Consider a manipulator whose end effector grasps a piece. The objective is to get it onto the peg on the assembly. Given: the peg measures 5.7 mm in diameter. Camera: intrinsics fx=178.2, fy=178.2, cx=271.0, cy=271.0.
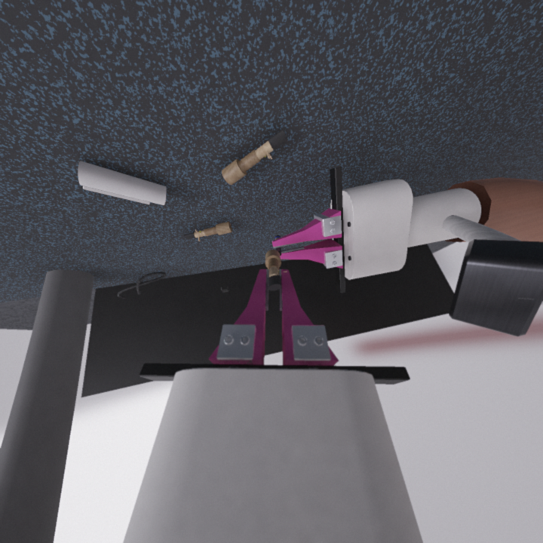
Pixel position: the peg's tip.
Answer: (278,254)
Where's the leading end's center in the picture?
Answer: (272,256)
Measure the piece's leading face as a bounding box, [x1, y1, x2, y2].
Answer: [265, 249, 279, 262]
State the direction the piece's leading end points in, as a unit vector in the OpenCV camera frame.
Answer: [-0.02, -0.42, 0.91]
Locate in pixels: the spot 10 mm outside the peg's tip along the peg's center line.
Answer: (279,257)
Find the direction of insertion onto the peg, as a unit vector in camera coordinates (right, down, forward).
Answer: [0.01, -0.42, 0.91]
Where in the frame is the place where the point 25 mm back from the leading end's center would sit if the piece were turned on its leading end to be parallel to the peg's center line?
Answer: (272,266)
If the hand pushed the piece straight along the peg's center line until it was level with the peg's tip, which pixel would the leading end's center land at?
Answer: (272,254)
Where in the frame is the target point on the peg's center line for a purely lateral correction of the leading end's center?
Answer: (279,256)
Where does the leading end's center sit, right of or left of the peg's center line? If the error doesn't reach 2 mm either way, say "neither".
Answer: left
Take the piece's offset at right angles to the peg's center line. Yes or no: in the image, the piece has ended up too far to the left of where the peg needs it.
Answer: Yes
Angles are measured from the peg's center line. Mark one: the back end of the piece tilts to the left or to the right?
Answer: right
